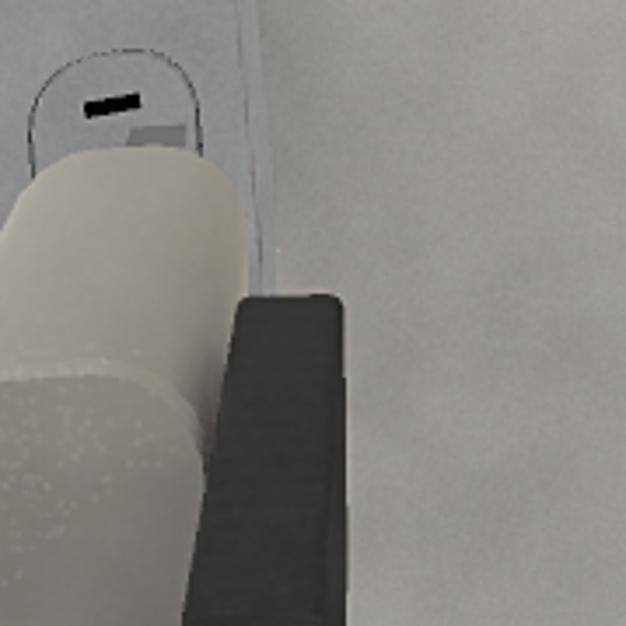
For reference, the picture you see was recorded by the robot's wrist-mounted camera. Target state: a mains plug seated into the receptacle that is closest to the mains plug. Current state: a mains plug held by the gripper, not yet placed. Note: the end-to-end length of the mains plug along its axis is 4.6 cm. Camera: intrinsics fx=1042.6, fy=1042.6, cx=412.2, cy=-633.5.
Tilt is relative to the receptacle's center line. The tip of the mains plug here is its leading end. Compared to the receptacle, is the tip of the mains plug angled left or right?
Right.

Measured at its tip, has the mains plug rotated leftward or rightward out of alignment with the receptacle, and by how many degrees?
Rightward, 2.9°

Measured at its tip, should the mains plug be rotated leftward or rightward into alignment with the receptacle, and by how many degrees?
Leftward, 2.9°

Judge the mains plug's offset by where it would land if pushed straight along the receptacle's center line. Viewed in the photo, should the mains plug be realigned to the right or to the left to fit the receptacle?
Left

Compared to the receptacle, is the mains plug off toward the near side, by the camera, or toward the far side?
Toward the near side, 2.9 mm.

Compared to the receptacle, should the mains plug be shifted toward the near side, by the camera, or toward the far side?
Toward the far side, 2.9 mm.

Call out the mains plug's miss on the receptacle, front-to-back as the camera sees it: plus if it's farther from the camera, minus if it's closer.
-2.9 mm

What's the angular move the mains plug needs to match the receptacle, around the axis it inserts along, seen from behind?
6.3 degrees counterclockwise

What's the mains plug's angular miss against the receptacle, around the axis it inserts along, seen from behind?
6.3 degrees clockwise

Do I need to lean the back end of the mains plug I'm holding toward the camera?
No.
